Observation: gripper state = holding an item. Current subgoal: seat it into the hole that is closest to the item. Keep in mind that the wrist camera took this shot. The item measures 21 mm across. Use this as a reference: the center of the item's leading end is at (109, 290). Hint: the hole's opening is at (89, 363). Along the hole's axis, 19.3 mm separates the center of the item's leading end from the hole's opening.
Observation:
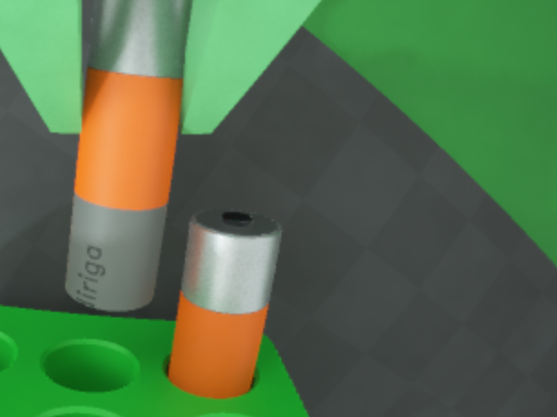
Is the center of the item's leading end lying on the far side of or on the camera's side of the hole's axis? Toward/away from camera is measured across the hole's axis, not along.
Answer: Far side
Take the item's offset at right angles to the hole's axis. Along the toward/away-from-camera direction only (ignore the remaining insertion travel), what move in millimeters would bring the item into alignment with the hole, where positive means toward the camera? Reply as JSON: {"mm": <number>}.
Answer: {"mm": 3.1}
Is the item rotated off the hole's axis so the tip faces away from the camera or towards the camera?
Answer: Away
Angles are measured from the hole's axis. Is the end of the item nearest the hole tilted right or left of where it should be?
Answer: left
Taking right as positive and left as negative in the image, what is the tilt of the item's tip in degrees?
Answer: -2°
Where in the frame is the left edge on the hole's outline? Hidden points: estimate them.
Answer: (44, 358)
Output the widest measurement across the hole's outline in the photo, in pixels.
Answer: 92 px
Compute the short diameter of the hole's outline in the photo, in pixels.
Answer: 48 px
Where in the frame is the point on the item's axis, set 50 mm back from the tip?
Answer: (134, 80)
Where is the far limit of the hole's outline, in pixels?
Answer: (92, 340)
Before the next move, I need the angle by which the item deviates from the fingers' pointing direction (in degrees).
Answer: 45°
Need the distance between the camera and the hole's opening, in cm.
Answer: 13.9 cm
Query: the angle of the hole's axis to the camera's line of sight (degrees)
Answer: 57°
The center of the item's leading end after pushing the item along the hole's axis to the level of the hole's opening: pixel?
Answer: (102, 358)
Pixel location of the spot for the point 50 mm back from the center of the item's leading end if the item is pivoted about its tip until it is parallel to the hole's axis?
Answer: (128, 79)
